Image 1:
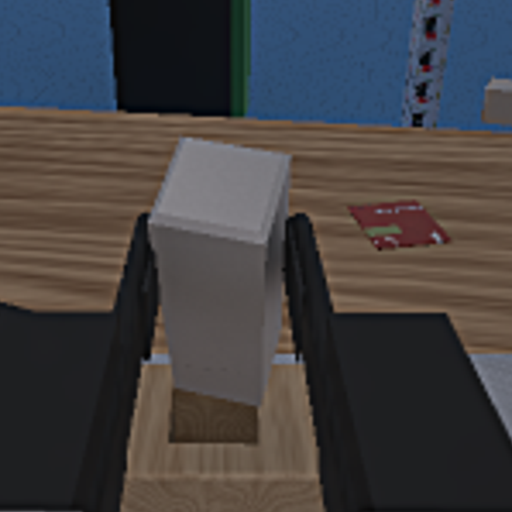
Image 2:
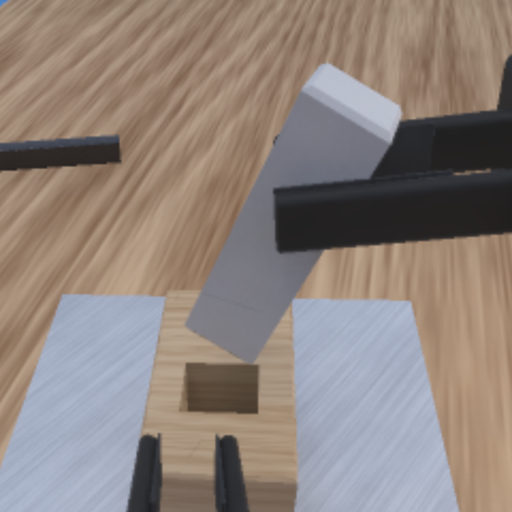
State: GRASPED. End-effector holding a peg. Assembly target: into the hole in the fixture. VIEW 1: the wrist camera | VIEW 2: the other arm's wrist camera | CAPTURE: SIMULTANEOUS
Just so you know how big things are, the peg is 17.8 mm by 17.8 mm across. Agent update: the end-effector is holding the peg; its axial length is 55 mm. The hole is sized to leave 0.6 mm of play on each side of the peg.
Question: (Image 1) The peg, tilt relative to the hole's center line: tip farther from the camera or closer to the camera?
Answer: farther
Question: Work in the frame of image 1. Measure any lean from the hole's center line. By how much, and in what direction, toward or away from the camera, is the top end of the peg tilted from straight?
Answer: 24° toward the camera
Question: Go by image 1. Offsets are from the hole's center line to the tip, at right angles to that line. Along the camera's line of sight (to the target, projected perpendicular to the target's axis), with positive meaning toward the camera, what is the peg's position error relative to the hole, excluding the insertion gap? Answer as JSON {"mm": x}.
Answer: {"mm": 1.3}
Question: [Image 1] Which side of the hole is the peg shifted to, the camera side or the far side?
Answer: The camera side, 1.3 mm.
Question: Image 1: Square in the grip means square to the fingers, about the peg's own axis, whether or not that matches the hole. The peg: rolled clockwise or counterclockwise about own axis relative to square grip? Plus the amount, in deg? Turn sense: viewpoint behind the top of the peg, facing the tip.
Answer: clockwise, 14°
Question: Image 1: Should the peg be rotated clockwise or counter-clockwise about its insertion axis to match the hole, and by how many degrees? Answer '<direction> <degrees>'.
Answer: counter-clockwise 15
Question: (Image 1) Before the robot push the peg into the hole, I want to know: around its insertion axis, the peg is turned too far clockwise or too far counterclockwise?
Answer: Too far clockwise
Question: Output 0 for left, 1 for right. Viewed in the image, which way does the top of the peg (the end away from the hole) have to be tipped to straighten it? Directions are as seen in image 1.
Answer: 1
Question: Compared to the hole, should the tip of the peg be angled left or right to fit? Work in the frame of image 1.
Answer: Left.
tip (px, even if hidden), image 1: (228, 361)
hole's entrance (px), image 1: (214, 413)
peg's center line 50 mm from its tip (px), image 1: (222, 206)
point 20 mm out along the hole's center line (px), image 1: (213, 338)
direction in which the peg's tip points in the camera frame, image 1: [0.04, 0.56, 0.82]
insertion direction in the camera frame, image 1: [0.01, 0.85, 0.53]
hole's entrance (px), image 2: (220, 387)
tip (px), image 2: (227, 329)
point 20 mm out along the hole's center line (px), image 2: (221, 318)
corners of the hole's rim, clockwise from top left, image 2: (185, 362), (259, 364), (258, 414), (179, 411)
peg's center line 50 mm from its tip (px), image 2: (341, 125)
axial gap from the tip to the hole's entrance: 15.0 mm
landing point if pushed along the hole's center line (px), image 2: (226, 379)
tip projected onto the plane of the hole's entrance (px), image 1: (228, 417)
